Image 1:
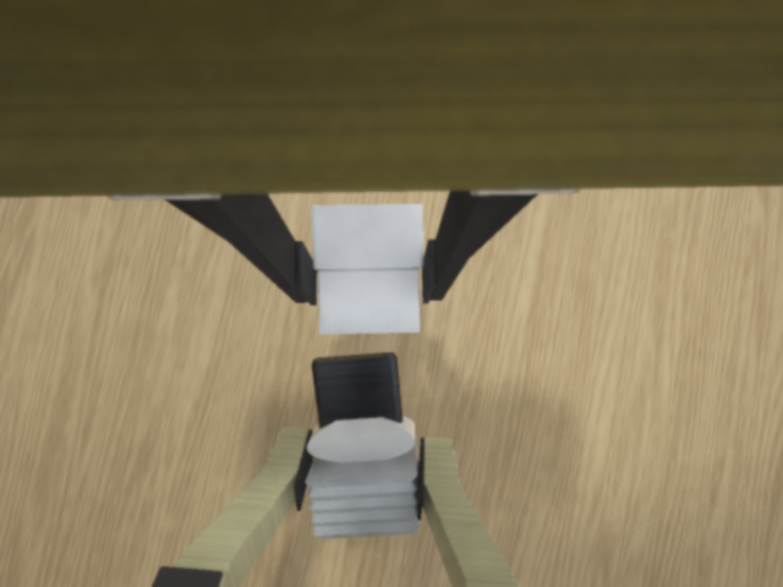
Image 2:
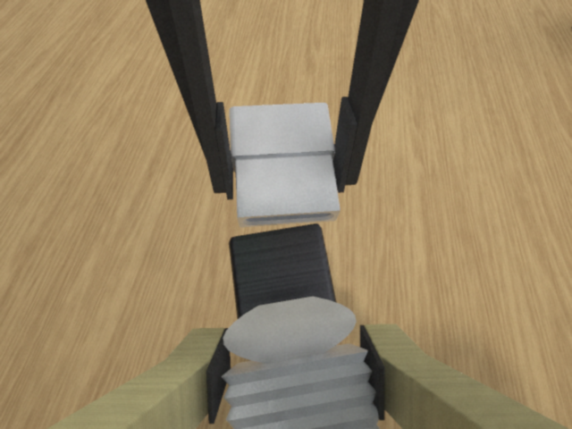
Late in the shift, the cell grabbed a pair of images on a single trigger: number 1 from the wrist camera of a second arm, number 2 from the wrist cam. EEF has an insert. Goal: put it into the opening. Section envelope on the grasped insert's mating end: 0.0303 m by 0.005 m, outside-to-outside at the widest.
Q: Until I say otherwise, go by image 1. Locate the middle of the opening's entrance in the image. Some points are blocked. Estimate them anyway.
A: (370, 330)

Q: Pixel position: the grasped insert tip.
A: (353, 356)

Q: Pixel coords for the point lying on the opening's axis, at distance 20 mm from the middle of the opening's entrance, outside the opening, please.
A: (371, 384)

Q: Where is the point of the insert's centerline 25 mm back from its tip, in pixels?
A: (360, 423)

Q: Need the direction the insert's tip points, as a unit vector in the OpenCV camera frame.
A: [-0.09, -0.98, -0.18]

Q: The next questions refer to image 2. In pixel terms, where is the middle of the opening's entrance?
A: (288, 219)

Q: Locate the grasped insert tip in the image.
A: (274, 231)

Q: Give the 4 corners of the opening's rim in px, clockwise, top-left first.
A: (245, 219), (331, 213), (329, 219), (246, 224)

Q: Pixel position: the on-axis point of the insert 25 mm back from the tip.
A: (287, 311)

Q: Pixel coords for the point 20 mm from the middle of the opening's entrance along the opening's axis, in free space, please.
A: (294, 275)

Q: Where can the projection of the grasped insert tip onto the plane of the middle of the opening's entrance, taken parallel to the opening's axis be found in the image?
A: (273, 210)

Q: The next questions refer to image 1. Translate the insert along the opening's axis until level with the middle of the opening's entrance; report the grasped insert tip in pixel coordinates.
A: (353, 335)

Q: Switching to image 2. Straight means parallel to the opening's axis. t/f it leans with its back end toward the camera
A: false

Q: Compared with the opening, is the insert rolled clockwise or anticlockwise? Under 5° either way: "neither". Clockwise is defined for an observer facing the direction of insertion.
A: neither

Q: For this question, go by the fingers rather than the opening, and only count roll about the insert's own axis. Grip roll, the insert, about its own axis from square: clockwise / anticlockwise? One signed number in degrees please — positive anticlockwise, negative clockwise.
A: -0.7

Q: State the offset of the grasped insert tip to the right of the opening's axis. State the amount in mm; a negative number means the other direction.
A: -5.1

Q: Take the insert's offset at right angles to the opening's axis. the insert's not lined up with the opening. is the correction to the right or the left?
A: to the right

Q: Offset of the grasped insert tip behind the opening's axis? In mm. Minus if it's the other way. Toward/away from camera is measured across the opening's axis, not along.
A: -9.6

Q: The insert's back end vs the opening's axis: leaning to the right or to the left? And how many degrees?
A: 4.1° right

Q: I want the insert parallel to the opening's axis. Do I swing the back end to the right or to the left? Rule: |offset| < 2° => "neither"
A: left

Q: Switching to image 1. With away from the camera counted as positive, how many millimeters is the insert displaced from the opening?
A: -9.0 mm

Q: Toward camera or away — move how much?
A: 9.0 mm away from the camera.
